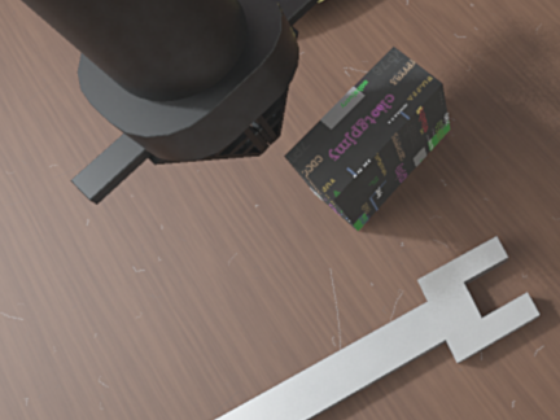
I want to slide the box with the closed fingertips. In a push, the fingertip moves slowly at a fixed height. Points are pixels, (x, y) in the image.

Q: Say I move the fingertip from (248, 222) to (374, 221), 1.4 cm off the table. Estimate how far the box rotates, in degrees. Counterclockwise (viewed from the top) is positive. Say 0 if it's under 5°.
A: 42

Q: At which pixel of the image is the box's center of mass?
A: (375, 141)

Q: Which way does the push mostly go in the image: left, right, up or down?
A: right
